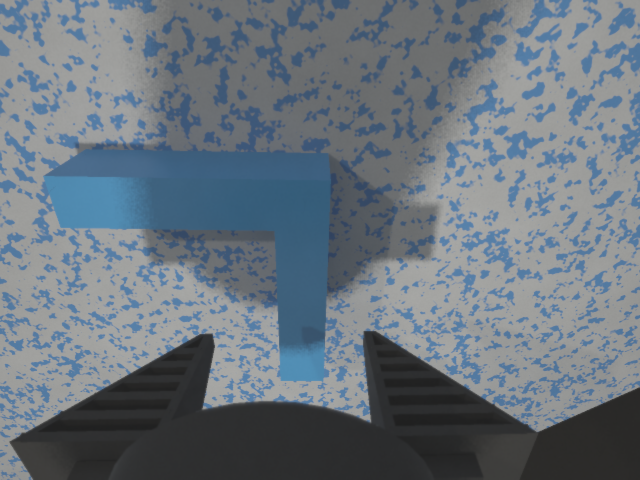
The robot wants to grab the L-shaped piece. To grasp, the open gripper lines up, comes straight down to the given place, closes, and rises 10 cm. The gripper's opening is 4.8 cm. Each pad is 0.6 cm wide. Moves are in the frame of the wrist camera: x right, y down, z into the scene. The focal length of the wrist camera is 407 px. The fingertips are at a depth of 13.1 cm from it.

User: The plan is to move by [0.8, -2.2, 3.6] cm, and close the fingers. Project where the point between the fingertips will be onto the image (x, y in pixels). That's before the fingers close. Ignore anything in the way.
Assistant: [316, 264]

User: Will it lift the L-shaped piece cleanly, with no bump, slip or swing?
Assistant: Yes

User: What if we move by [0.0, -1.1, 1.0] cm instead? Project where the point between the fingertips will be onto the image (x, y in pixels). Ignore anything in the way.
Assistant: [290, 299]

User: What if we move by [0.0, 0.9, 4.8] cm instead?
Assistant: [296, 334]

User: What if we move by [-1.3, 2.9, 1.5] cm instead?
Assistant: [255, 408]

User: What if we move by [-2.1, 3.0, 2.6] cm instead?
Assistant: [239, 400]

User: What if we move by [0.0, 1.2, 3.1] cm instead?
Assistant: [294, 350]

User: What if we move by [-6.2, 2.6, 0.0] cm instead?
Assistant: [96, 418]

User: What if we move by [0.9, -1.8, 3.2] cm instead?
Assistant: [316, 274]

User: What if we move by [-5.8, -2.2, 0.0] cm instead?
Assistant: [109, 271]
